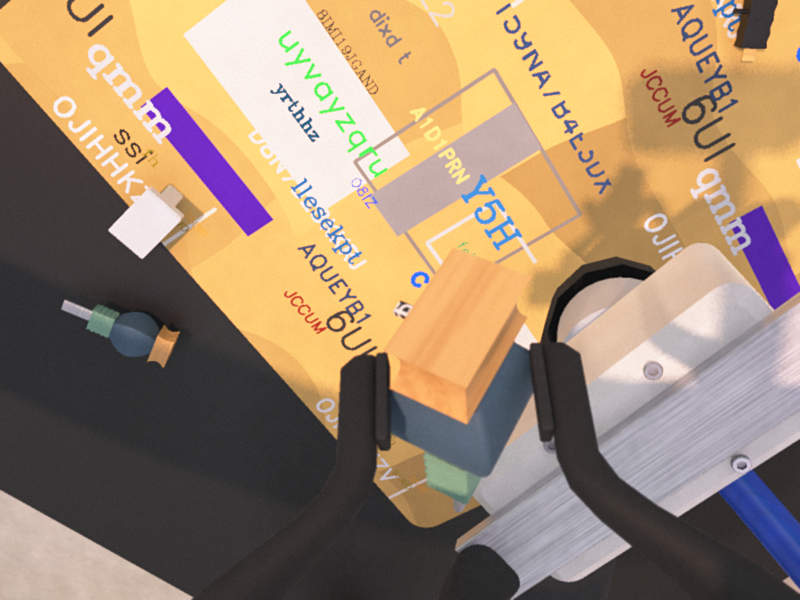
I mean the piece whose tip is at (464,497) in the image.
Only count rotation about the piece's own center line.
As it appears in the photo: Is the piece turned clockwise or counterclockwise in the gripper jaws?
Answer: clockwise
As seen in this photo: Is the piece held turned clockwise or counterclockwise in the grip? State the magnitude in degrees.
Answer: clockwise, 30 degrees
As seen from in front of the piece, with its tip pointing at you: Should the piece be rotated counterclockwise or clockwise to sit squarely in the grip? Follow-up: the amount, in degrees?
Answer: clockwise, 30 degrees
